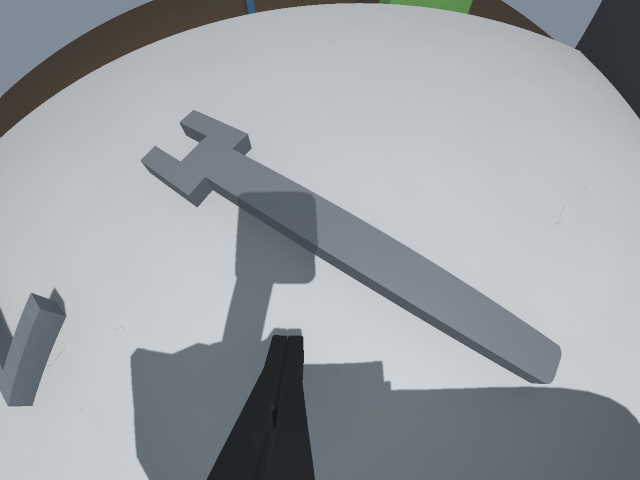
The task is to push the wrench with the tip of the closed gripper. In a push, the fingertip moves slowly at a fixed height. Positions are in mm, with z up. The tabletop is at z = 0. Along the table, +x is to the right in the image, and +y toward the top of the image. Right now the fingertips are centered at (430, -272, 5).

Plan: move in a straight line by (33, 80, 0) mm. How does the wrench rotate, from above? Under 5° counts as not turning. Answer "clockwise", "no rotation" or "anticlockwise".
anticlockwise

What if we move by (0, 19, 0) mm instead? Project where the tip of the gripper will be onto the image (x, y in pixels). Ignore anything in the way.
(290, 297)

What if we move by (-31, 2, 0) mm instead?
(209, 337)

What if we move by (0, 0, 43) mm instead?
(269, 347)

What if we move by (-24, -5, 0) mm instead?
(227, 357)

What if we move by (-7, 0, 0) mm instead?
(269, 346)
